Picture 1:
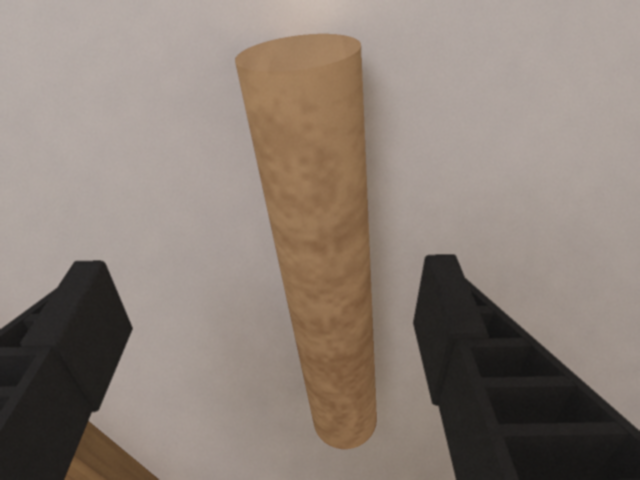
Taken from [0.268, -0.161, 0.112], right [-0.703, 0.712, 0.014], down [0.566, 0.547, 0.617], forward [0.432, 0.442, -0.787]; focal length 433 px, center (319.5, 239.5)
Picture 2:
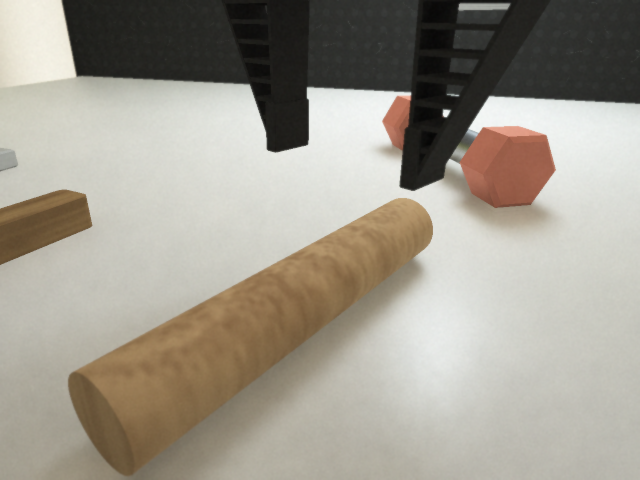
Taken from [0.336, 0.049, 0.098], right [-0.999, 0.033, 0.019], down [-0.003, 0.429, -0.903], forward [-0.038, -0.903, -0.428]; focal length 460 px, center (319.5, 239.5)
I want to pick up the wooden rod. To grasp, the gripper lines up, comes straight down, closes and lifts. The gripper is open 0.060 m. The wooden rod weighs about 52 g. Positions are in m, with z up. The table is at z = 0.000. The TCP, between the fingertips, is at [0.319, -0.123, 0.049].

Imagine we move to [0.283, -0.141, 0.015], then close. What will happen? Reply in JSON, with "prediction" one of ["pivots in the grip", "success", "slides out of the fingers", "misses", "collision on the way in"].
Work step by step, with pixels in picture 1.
Open fingertips: [191, 50] and [474, 46]
Their height above the table: 0.015 m
Way in: clear.
The fingers overlap it by 0.012 m from their tips.
Width at the pads: 0.026 m
Once gripped, the pads press on it about 10° from head-on.
Weight: about 52 g
Center of mass: [329, 294], 0.072 m horizontally from the middle of where it's gripped
The pads can hold that.
Answer: {"prediction": "success"}

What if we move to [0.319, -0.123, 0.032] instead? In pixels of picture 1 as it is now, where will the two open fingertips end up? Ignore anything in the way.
[146, 243] and [403, 238]

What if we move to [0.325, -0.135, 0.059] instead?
[26, 321] and [360, 315]

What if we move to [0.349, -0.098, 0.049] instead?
[152, 403] and [385, 399]
